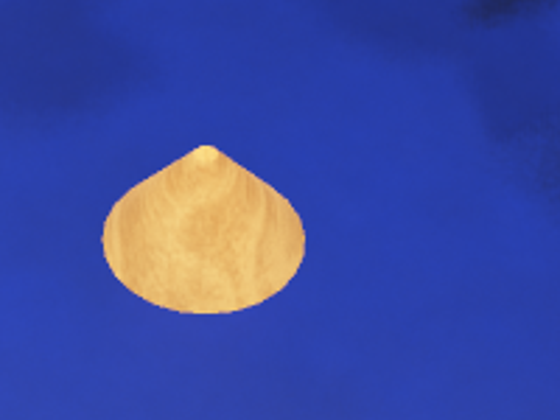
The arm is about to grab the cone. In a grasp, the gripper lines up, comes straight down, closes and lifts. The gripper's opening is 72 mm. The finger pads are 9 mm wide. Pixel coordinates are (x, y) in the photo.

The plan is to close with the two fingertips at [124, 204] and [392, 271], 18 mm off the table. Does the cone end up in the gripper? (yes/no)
no
